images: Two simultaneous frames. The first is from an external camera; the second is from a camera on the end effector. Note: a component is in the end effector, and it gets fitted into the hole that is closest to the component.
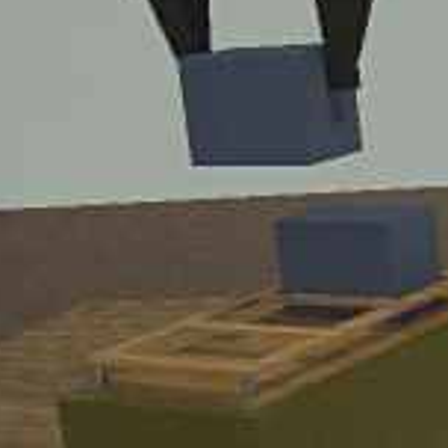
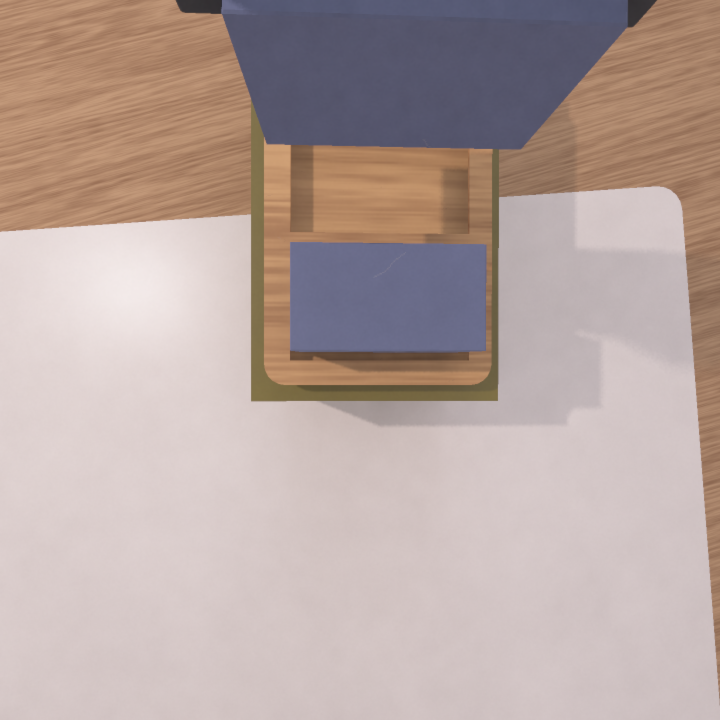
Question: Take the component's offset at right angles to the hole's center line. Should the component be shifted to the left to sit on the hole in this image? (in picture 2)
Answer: No
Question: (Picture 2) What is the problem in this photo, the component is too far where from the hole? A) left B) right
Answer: A
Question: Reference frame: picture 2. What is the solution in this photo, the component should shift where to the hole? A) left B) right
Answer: B
